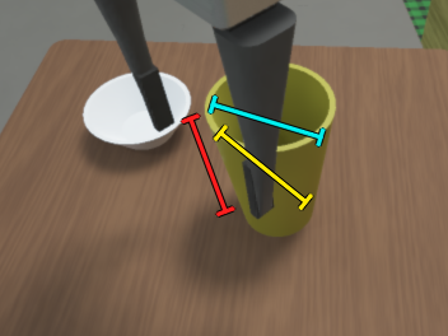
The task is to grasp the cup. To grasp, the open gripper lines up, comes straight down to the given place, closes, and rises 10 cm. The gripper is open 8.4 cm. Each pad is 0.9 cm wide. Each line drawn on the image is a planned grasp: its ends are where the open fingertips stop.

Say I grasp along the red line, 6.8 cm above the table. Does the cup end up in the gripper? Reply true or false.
false
